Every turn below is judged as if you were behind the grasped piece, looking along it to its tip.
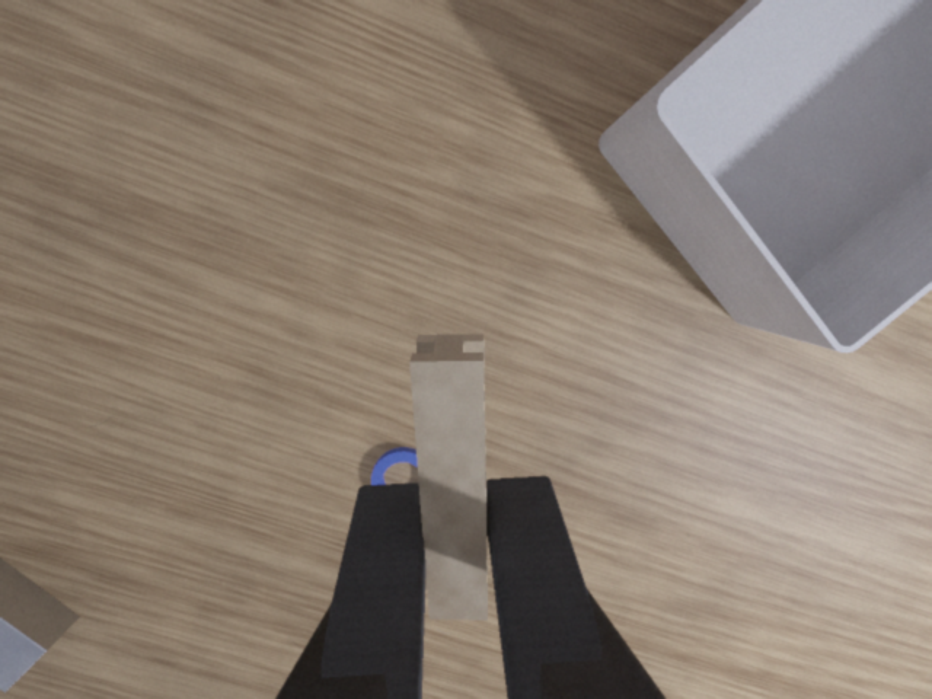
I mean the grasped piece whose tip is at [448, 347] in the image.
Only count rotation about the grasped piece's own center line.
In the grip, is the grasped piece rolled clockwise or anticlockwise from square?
anticlockwise
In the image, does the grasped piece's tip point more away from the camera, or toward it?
toward
